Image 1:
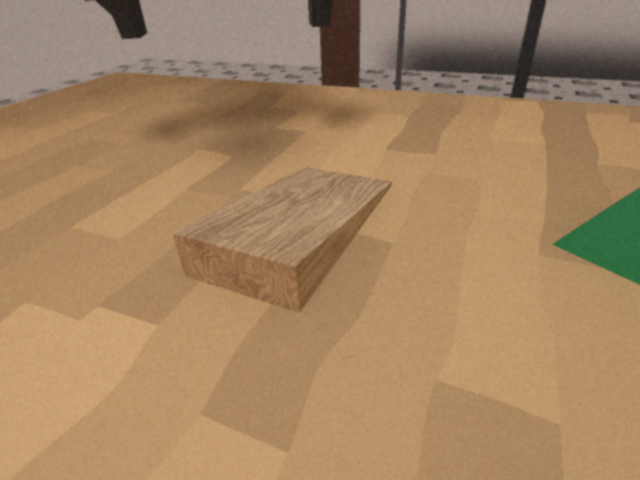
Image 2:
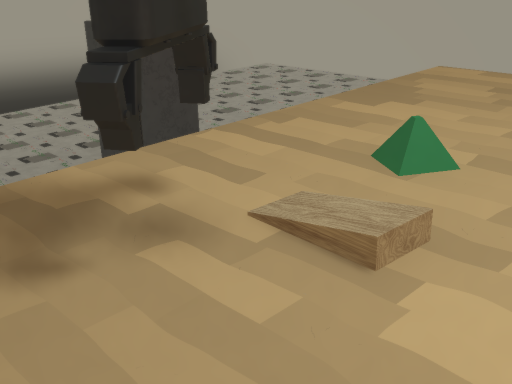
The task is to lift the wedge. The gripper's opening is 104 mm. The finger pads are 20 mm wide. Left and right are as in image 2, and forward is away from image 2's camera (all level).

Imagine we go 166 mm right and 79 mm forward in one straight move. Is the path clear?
Yes
